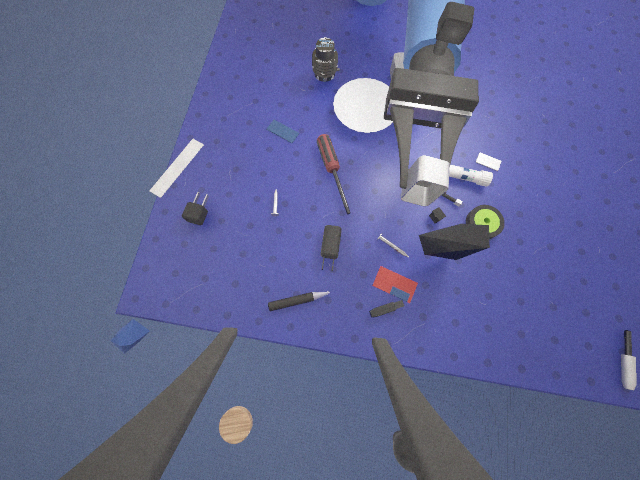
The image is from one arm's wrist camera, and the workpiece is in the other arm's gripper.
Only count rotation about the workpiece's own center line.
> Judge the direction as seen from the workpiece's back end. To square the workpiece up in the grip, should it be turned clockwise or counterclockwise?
clockwise
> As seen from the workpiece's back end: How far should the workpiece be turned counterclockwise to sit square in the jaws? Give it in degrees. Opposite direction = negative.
-10
